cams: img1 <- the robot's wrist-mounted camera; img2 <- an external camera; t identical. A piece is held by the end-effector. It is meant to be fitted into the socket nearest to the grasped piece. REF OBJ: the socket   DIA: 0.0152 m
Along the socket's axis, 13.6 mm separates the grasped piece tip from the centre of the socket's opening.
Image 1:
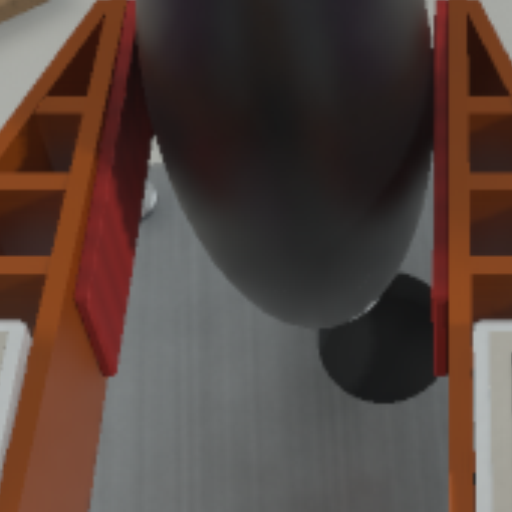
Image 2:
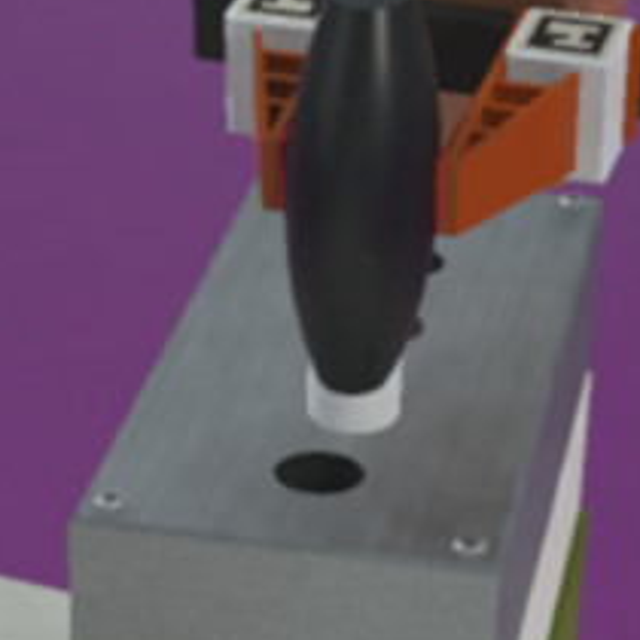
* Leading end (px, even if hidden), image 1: (323,261)
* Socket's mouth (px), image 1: (385,335)
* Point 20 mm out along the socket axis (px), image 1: (378,263)
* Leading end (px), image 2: (353,412)
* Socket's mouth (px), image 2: (319,472)
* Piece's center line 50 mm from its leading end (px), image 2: (365,121)
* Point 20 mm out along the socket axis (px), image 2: (323,363)
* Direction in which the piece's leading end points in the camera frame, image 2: [-0.02, 0.86, 0.51]
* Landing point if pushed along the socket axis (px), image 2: (349,486)
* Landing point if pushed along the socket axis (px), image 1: (332,310)
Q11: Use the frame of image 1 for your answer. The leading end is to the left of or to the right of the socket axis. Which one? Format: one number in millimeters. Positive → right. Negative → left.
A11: -6
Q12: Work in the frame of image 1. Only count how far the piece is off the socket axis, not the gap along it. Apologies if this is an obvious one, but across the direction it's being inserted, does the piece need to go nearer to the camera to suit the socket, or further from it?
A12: nearer
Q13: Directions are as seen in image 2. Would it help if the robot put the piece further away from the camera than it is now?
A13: Yes
